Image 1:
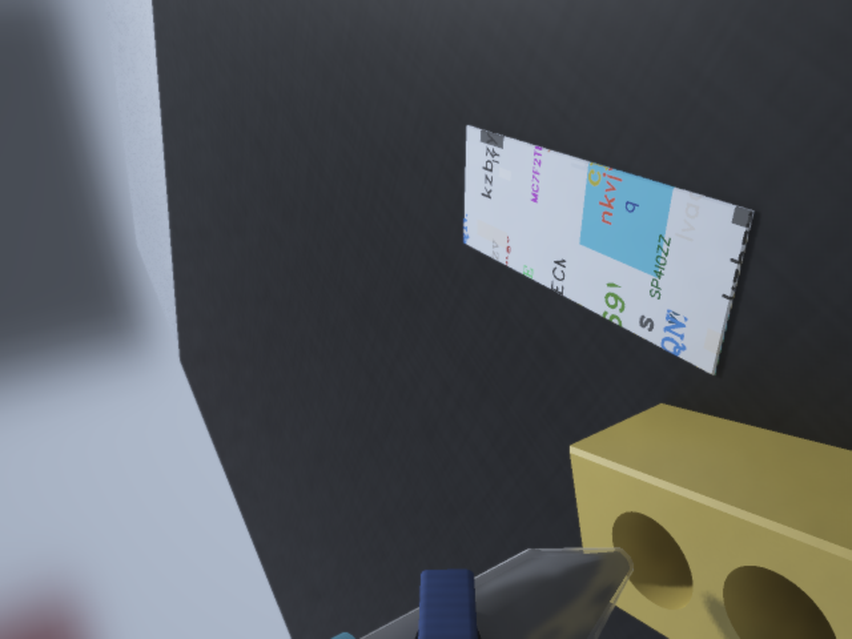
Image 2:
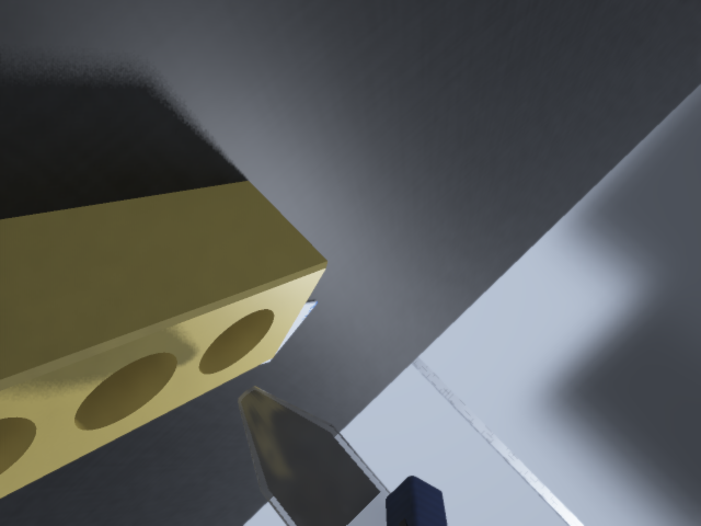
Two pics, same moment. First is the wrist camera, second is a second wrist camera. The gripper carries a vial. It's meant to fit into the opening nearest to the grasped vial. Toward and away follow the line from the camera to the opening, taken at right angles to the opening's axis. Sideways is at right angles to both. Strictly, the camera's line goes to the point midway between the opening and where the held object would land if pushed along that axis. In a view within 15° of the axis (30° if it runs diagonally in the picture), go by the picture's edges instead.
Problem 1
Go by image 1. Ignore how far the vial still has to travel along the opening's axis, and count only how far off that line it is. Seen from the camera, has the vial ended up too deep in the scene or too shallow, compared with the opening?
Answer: Too shallow
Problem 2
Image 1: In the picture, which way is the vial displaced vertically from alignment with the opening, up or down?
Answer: Up
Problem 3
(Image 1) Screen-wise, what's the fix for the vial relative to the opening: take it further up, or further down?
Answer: Take it further down on the screen.
